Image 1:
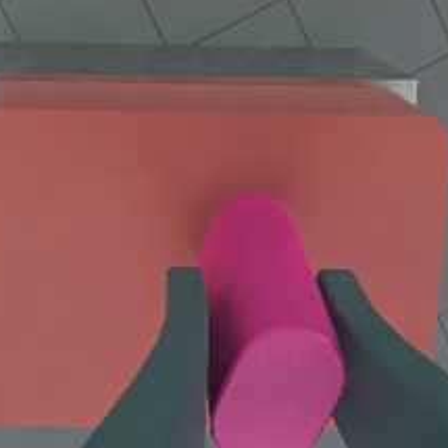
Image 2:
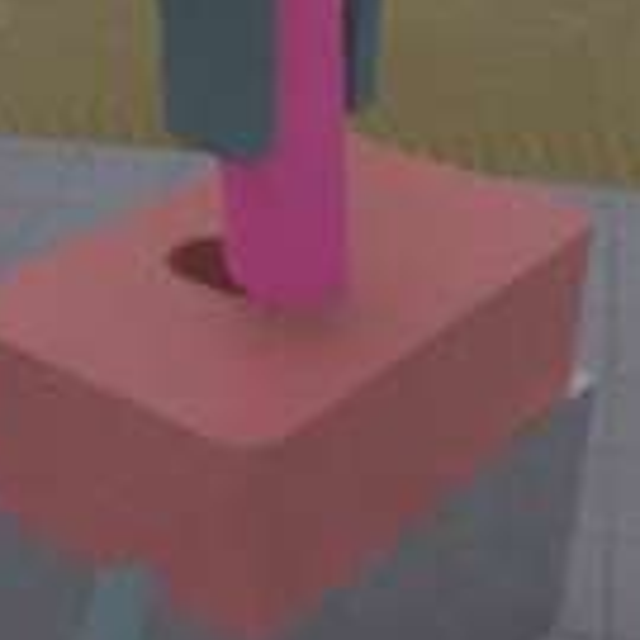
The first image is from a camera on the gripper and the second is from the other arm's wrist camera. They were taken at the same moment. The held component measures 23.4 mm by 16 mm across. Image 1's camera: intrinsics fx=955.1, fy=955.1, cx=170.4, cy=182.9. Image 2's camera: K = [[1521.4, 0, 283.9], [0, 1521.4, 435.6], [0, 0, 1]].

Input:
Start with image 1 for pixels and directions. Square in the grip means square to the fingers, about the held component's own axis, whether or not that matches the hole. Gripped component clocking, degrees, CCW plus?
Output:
-21°

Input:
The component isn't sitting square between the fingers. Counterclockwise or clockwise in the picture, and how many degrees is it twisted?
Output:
Clockwise, 21°

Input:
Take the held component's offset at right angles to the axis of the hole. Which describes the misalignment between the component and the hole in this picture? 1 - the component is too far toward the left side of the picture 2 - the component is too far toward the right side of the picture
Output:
2

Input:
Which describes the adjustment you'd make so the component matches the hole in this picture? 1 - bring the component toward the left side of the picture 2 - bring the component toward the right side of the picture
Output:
1

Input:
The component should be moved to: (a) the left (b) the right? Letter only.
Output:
a

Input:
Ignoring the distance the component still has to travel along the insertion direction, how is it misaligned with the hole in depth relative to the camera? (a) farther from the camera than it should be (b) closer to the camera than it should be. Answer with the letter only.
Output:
b

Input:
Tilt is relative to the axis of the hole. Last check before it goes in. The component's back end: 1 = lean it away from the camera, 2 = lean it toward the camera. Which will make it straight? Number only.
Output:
2

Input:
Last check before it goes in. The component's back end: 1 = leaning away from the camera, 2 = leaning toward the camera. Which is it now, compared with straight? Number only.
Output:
1

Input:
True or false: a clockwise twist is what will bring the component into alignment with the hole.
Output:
False

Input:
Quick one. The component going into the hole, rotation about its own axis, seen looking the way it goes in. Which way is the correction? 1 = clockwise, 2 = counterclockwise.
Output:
2
